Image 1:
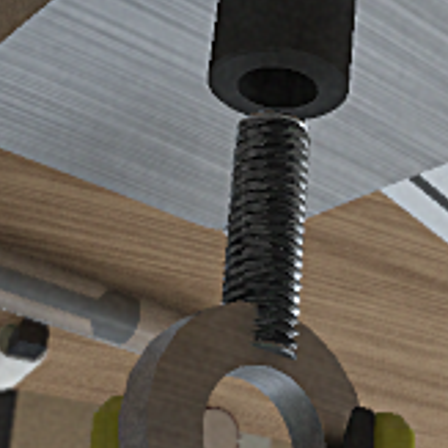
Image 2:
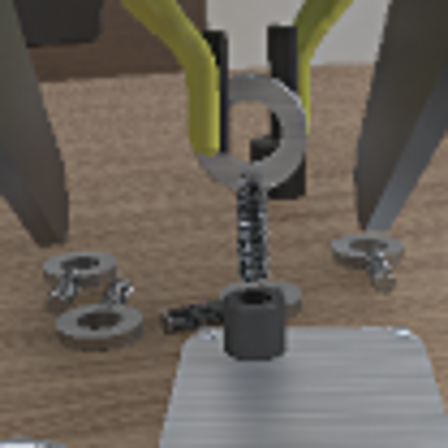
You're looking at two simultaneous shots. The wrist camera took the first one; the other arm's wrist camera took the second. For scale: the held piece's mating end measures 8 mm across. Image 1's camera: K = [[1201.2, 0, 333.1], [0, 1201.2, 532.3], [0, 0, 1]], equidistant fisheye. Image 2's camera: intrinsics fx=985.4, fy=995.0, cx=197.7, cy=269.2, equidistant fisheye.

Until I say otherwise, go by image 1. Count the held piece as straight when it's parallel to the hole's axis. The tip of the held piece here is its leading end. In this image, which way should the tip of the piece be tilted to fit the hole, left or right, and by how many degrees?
Right, 1.5 degrees

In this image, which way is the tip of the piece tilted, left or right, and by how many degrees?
Left, 1.5 degrees

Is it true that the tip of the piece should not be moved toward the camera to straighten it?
No

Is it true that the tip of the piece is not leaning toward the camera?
Yes
